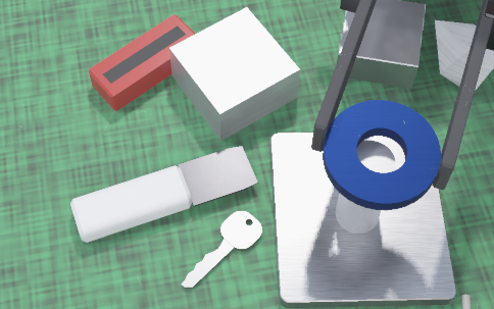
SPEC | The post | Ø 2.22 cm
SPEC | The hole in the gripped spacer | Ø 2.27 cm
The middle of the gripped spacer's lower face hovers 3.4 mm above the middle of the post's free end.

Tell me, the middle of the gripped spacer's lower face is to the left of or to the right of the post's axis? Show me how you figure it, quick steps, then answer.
Lower end at (379, 157), post at (371, 161)
Gap along the axis ≈ 3.4 mm
Pushed straight on, it lands at (378, 161)
Its miss has a component of 7.4 px to the right
Scale that way ≈ 2.21 px/mm
Offset = 7.4 / 2.21 = 3.3 mm
Final answer: Right

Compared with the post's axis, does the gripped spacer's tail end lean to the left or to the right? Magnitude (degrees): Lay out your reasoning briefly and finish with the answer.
Lower end at (379, 157)
10 mm back along its center line: (382, 148)
If it were straight, that would be at (382, 147)
The difference has a component of 0.3 px to the left
At about 2.28 px/mm, that's 0.3 / 2.28 = 0.1 mm
Its tail end leans asin(0.1 / 10) = 1° that way, so its lower end points to the right
Final answer: 1° left

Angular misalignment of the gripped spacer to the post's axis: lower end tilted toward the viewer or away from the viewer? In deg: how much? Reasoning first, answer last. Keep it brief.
If it were straight, the gripped spacer would be seen about 30° from end-on
It's seen about 27° from end-on
Its tail end leans 30 - 27 = 3° toward the viewer, so its lower end points away from the viewer
Final answer: 3° away

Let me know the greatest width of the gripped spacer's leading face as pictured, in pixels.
116

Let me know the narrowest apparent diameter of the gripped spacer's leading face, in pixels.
100

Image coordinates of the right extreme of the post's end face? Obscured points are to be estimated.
(394, 167)

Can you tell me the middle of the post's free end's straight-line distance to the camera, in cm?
41.8 cm

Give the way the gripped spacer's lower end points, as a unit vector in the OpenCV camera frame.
[0.07, 0.50, 0.87]

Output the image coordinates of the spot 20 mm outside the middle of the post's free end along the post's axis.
(377, 139)

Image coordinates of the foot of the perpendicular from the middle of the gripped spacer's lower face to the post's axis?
(372, 157)
